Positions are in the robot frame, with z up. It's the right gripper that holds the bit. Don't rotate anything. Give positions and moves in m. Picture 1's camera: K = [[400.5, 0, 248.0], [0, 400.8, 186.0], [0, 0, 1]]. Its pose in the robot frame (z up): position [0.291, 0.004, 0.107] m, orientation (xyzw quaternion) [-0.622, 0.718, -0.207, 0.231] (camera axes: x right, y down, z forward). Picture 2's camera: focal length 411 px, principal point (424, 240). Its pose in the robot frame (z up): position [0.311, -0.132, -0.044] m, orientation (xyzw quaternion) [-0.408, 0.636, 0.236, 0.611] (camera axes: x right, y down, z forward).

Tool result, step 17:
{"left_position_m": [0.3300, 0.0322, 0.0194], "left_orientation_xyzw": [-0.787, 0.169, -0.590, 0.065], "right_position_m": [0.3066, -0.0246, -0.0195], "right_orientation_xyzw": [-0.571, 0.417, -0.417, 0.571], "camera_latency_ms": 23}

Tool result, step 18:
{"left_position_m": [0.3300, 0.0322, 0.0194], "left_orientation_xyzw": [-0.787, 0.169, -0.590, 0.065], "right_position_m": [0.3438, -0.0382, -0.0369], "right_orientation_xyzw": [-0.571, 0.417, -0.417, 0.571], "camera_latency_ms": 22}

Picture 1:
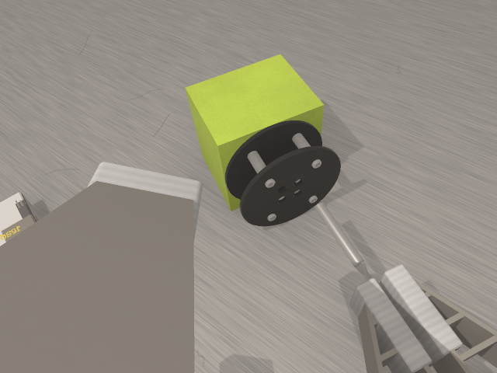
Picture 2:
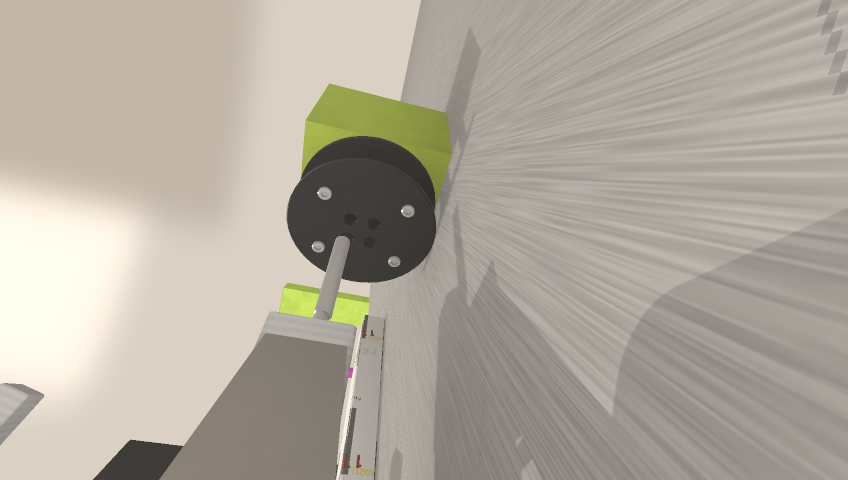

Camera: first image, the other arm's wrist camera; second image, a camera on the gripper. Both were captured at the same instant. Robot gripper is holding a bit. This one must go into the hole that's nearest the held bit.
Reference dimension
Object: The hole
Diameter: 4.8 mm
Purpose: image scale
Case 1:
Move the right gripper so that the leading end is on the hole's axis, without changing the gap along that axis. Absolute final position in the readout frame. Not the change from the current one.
[0.3432, -0.0364, -0.0372]

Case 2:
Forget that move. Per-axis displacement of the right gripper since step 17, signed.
[0.0372, -0.0136, -0.0174]

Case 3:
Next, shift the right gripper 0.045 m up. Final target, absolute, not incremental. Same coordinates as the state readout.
[0.3438, -0.0382, 0.0081]
